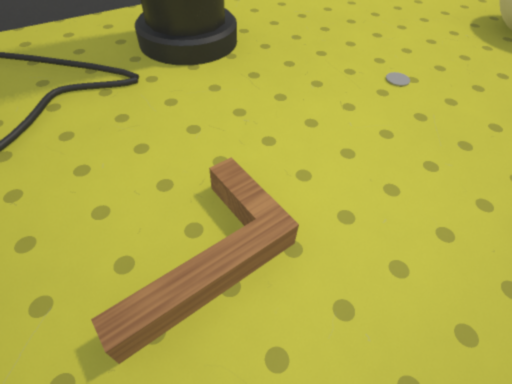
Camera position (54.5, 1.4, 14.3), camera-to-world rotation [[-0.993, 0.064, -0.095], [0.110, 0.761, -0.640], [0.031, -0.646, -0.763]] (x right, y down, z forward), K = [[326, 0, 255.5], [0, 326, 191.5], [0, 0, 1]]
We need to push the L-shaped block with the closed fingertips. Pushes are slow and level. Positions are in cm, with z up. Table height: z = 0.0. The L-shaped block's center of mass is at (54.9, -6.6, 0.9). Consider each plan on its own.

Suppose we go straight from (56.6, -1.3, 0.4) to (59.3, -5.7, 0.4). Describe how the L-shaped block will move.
It slides, and turns clockwise by about 35° (seen from above).

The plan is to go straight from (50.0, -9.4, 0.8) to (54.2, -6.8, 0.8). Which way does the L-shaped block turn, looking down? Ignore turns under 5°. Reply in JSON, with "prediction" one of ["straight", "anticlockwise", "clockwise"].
{"prediction": "straight"}

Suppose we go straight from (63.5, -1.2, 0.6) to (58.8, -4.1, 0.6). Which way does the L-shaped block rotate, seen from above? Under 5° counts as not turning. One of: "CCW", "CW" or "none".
none

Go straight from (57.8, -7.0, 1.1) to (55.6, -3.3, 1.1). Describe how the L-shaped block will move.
It slides, and turns counterclockwise by about 35° (seen from above).

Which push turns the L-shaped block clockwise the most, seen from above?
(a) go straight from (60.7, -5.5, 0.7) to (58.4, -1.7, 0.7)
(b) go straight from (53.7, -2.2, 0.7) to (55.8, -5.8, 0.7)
(b)

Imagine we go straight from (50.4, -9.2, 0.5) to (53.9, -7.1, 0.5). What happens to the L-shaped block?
It slides along with almost no turn.

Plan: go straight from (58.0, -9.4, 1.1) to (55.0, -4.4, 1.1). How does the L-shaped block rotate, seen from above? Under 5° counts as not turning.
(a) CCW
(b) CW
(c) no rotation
a

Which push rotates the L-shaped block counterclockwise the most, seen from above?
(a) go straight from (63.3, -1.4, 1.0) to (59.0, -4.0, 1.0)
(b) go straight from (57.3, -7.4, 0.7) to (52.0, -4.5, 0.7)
(b)

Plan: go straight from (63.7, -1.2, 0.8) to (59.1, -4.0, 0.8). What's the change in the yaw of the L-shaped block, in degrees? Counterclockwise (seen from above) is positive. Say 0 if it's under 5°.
0

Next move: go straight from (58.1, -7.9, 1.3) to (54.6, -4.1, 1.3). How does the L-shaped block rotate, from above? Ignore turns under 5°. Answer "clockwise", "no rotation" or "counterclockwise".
counterclockwise

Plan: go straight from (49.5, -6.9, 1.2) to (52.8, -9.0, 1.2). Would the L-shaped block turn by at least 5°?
Yes.
